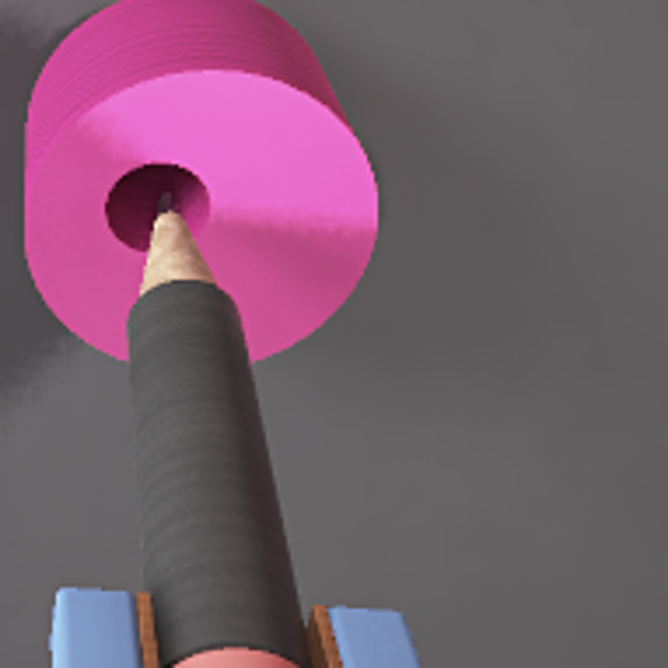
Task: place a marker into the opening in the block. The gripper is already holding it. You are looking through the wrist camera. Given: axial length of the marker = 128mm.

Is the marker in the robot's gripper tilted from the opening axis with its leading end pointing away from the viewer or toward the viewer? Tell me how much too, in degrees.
1 degree toward
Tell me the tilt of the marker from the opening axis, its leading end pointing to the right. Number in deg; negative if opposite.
1
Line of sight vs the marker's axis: 30 degrees
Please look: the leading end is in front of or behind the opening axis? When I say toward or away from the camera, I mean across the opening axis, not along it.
In front
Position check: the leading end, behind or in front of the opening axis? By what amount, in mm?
6 mm in front
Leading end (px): (166, 196)
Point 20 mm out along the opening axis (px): (166, 260)
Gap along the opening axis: 7 mm
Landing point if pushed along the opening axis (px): (163, 179)
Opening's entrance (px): (157, 208)
